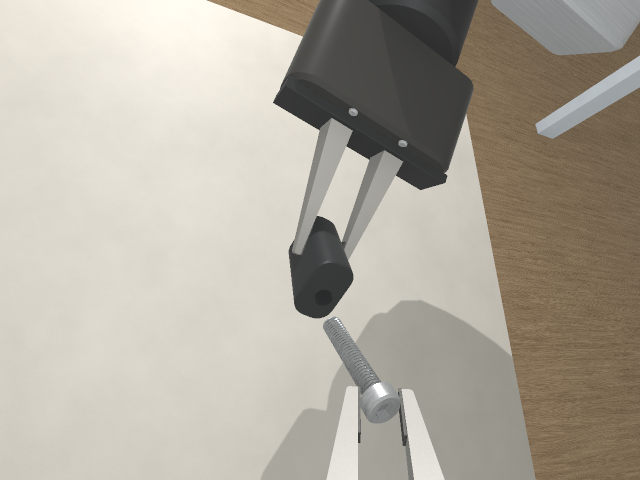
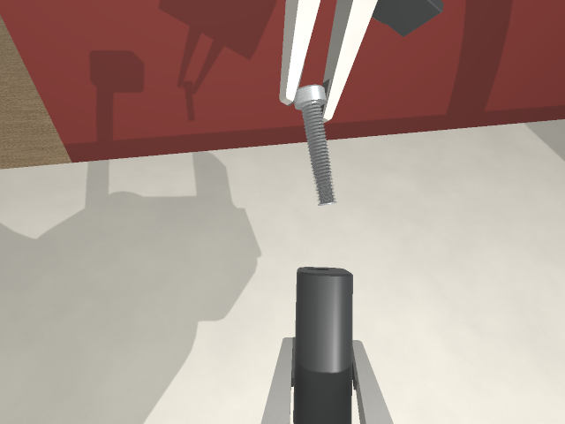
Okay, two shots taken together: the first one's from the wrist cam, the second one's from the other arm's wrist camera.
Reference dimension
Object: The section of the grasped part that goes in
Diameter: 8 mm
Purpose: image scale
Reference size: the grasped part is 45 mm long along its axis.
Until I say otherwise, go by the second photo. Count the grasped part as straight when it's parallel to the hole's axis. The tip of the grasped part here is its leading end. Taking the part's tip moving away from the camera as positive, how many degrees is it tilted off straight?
8°
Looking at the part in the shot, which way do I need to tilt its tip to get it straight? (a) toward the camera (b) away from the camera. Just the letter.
a
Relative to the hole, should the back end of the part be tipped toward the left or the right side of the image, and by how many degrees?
Toward the right side, 10 degrees
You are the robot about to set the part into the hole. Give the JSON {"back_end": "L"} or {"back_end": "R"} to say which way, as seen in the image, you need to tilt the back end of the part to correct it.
{"back_end": "R"}
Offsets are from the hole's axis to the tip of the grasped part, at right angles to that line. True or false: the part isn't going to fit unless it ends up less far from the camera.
False
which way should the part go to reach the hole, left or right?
left
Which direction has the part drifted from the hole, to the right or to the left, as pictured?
It has drifted to the right.
